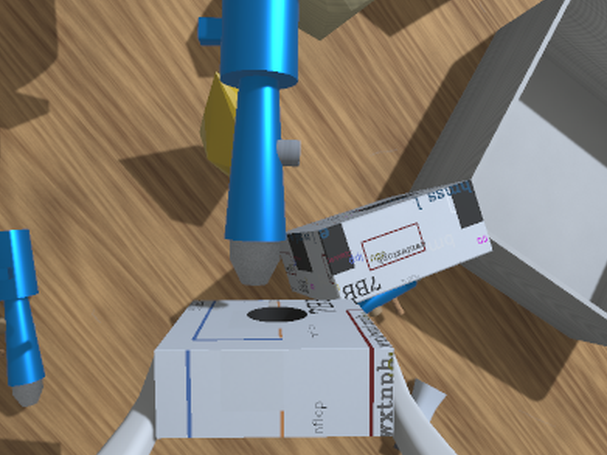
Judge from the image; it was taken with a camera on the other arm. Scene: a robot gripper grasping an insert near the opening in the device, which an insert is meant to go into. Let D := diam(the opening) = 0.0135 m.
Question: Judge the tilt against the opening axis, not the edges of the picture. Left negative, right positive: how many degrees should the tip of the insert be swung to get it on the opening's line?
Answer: 2°
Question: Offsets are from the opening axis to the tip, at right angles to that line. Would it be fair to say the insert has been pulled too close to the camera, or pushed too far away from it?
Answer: pushed
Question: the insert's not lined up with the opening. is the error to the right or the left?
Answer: to the left
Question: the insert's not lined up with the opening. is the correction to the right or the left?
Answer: to the right
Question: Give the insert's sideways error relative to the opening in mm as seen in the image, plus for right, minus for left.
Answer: -5 mm
